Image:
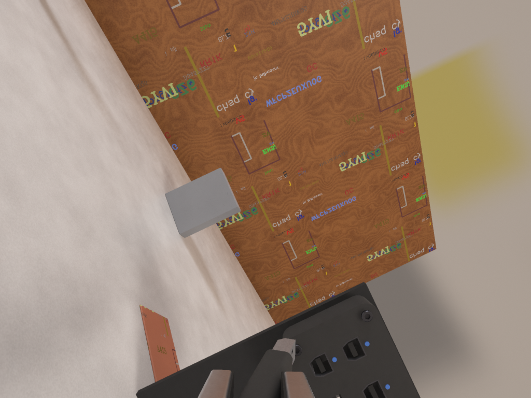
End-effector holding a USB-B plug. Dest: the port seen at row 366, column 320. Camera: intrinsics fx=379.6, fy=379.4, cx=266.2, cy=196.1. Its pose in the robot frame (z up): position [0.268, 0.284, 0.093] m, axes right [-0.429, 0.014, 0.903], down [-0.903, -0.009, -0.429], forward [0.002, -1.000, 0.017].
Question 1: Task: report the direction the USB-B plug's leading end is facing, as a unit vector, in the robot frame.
[-0.03, -0.95, 0.32]
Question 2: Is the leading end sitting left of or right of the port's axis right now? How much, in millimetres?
left, 12 mm
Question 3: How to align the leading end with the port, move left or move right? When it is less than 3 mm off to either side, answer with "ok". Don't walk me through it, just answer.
right
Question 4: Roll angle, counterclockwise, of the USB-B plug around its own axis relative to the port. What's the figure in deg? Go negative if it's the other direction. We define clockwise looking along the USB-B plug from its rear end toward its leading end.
-27
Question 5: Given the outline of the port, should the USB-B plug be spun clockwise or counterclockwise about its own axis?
counterclockwise
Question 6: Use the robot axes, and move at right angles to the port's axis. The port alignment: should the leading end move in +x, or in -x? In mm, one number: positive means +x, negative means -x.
-18
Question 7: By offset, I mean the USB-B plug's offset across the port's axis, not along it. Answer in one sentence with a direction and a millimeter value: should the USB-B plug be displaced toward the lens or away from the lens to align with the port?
It should be displaced 16 mm away from the lens.
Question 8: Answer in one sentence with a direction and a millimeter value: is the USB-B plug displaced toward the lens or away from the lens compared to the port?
It is displaced 16 mm toward the lens.
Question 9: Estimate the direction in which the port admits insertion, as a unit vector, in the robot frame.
[-0.01, -1.00, 0.00]
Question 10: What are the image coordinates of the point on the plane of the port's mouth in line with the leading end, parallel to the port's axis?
[284, 336]
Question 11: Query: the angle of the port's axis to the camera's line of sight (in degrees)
24°
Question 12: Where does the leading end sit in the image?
[286, 347]
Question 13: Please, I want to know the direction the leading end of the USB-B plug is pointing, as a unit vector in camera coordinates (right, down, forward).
[0.29, -0.10, 0.95]
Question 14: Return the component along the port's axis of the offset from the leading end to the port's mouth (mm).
12 mm
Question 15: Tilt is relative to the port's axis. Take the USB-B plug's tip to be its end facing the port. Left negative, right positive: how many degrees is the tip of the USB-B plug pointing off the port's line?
19°
